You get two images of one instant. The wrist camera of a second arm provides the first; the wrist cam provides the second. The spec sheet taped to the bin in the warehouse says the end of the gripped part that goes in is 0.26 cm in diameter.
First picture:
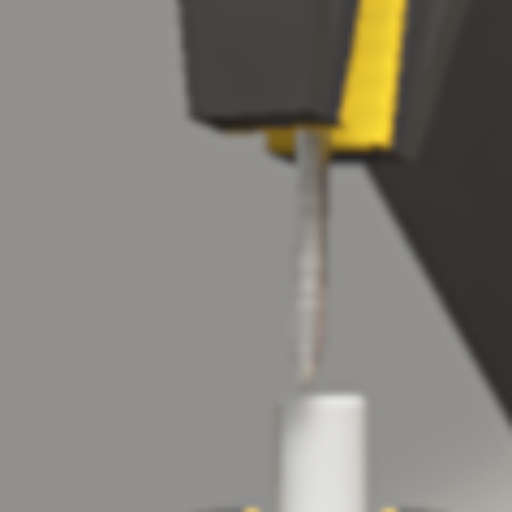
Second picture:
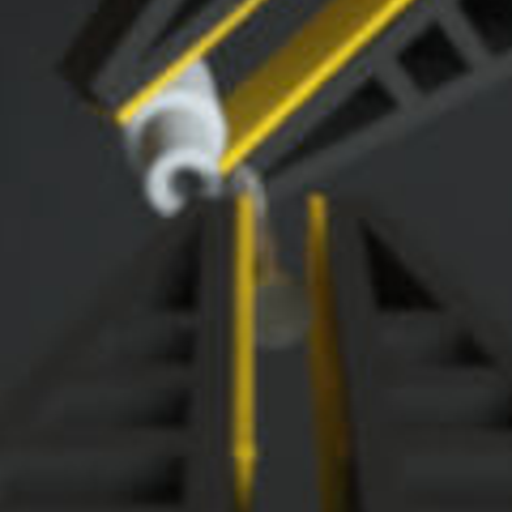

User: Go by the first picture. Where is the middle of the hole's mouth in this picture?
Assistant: [321, 397]

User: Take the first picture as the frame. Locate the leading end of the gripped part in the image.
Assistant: [305, 394]

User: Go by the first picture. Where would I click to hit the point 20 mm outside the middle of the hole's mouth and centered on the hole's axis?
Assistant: [320, 153]

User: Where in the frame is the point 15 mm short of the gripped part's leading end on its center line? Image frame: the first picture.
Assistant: [311, 203]

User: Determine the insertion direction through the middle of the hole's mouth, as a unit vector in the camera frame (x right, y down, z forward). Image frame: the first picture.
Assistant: [0.00, 1.00, -0.10]

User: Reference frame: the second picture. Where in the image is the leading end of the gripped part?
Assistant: [239, 165]

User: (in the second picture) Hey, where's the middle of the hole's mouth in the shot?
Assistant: [184, 186]

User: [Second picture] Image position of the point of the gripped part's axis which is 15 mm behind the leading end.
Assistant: [256, 234]

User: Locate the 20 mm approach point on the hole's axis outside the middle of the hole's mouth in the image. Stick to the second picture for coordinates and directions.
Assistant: [207, 290]

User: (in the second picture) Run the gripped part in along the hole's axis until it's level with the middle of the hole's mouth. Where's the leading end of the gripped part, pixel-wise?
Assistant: [238, 164]

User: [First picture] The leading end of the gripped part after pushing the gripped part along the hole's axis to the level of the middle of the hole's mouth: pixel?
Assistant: [305, 396]

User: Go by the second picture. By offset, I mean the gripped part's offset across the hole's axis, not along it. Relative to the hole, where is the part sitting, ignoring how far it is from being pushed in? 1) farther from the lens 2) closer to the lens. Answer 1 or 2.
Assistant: 2

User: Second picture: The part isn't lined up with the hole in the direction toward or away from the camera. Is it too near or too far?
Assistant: Too near

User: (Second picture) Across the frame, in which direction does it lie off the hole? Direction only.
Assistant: right

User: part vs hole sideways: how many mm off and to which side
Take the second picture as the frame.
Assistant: 5.5 mm, right

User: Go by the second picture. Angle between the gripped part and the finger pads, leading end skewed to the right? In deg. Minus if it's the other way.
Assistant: -6

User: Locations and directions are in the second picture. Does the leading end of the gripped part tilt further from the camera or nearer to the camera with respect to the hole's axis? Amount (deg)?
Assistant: 2° further

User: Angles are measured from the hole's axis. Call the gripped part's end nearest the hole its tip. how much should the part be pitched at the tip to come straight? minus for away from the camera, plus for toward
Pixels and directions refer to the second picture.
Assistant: +2°
